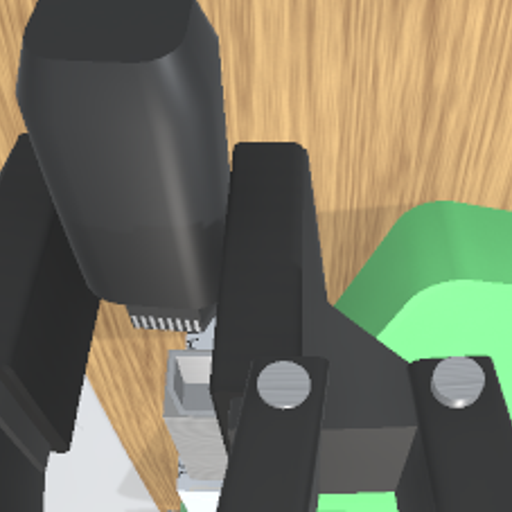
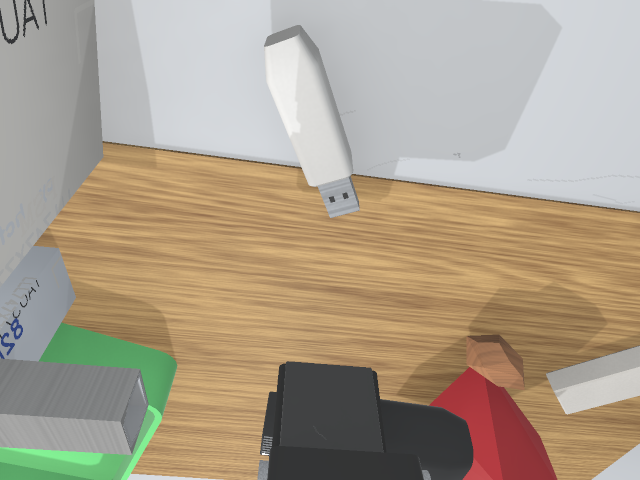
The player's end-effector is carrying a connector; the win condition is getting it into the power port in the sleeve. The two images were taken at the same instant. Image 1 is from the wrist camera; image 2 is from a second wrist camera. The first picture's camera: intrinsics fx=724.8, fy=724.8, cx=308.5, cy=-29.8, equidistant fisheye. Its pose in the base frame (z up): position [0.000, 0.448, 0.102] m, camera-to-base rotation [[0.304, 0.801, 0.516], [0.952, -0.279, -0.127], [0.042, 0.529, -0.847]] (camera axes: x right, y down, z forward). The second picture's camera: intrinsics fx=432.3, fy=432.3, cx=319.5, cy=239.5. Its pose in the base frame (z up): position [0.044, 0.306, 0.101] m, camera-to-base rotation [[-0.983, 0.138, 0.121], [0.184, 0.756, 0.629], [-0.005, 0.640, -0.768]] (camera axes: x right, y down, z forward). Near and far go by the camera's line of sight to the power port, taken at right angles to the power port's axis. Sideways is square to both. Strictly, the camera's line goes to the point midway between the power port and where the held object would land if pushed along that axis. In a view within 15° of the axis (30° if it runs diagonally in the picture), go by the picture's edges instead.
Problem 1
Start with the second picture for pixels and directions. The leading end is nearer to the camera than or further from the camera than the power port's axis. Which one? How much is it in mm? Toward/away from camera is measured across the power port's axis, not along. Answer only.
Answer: 3 mm nearer
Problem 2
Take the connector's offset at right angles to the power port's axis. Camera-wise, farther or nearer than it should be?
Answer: Nearer
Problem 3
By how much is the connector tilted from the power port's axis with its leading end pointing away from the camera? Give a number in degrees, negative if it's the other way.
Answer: +0.6
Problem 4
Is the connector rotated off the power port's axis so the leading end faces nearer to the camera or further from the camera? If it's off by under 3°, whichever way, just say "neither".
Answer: neither
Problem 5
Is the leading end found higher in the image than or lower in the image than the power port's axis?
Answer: lower
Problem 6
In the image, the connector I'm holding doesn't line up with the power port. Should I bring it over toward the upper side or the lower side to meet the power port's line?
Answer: upper
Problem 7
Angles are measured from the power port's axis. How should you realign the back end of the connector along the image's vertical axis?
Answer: Tilt it up
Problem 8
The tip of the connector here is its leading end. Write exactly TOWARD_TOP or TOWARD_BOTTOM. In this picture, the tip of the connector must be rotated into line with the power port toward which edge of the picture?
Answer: TOWARD_BOTTOM
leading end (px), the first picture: [172, 298]
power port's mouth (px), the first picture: [214, 383]
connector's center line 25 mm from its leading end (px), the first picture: [145, 191]
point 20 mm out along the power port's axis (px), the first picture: [200, 328]
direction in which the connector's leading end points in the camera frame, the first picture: [-0.02, 0.82, 0.58]
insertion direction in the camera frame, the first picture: [0.00, 0.85, 0.53]
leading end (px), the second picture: [264, 424]
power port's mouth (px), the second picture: [136, 412]
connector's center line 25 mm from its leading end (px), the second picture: [362, 437]
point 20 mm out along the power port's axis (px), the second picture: [216, 417]
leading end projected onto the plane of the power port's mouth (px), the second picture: [131, 416]
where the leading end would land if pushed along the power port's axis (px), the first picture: [199, 394]
